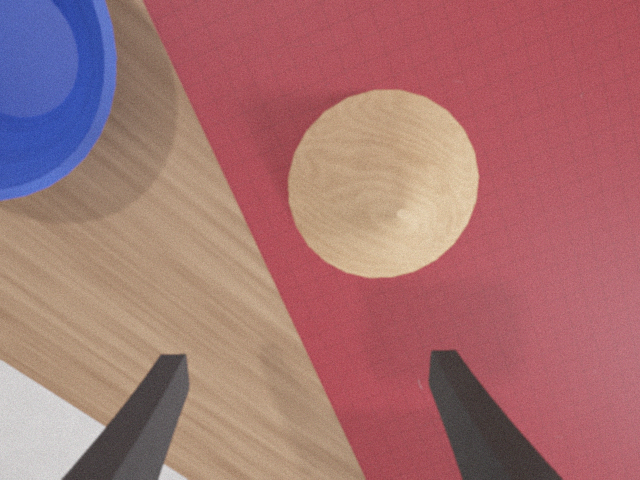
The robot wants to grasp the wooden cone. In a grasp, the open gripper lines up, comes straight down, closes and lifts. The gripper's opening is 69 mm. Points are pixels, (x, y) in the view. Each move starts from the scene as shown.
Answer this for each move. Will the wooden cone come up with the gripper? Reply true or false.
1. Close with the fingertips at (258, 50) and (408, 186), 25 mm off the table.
false
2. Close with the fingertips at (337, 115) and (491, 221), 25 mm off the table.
false
